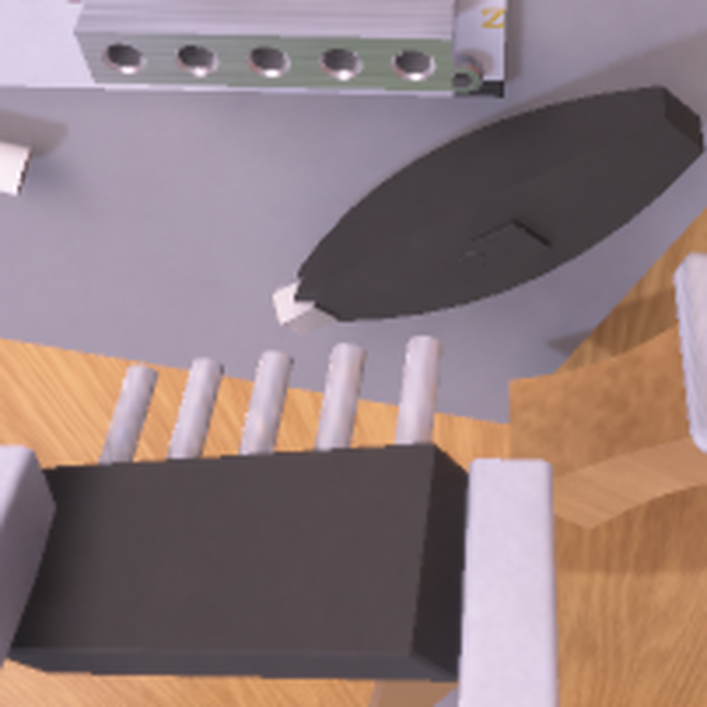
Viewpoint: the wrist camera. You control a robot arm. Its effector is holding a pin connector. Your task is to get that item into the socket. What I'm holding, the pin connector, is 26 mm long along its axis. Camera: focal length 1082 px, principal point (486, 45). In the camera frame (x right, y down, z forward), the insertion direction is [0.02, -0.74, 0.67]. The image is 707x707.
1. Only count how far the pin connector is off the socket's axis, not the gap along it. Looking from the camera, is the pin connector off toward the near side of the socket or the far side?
Far side
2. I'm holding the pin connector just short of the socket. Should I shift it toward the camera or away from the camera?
I should shift it toward the camera.
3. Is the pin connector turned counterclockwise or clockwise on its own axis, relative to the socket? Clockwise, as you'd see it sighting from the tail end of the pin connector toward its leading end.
Counterclockwise
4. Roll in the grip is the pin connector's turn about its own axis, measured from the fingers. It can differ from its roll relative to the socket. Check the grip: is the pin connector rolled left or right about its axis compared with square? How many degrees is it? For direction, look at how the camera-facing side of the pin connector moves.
Left, 23°
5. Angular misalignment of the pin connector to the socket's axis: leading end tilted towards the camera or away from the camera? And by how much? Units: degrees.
Towards, 3°
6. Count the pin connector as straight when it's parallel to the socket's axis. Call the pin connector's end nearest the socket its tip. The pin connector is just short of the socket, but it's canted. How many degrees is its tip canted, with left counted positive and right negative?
-3°
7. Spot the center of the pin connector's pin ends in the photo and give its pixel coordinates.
(277, 358)
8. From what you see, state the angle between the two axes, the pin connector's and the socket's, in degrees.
4°
